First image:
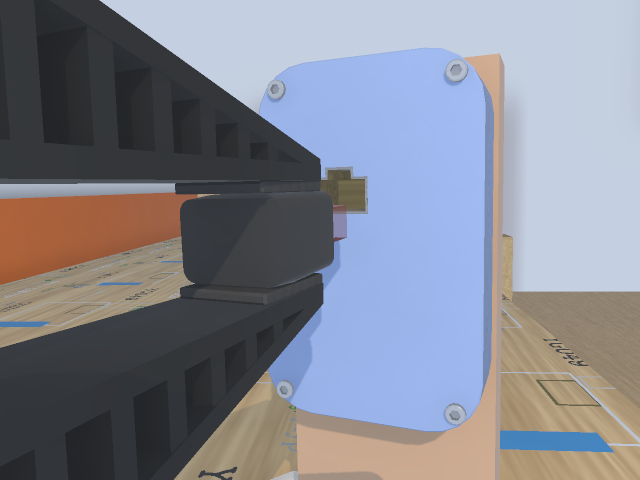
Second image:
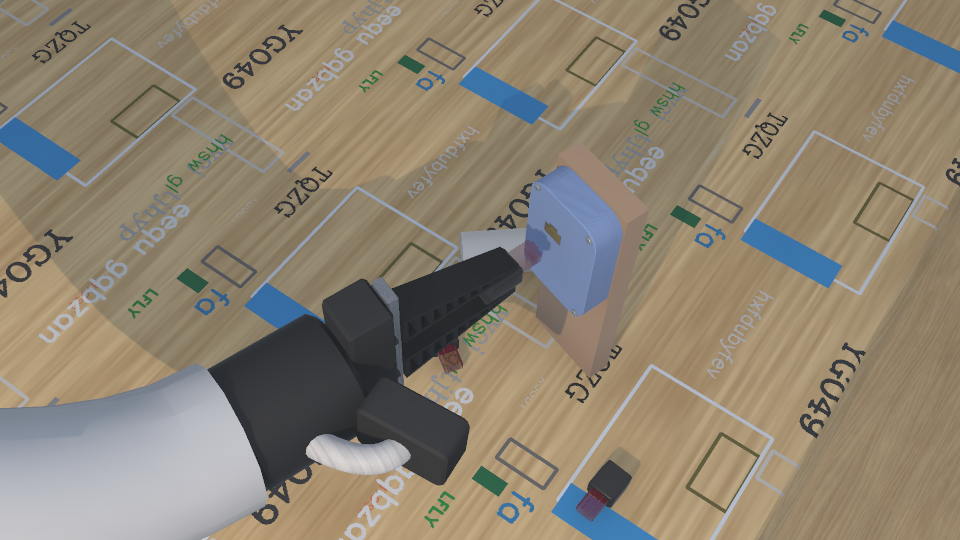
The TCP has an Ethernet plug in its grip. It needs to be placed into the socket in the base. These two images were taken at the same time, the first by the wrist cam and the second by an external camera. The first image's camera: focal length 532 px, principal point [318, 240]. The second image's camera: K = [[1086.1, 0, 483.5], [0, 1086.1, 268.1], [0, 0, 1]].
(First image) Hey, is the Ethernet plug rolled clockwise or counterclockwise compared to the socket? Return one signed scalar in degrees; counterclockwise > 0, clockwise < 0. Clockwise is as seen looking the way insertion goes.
0.0

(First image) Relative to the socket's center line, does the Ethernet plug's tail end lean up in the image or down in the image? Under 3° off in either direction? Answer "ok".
ok
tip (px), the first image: [320, 221]
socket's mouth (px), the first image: [339, 195]
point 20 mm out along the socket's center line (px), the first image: [301, 198]
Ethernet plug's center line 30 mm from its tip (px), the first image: [245, 238]
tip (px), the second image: [534, 249]
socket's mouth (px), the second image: [552, 233]
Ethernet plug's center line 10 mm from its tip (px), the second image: [520, 259]
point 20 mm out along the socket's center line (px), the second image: [522, 252]
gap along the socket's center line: 11.8 mm
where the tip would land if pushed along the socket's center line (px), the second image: [552, 238]
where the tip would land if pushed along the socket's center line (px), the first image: [341, 217]
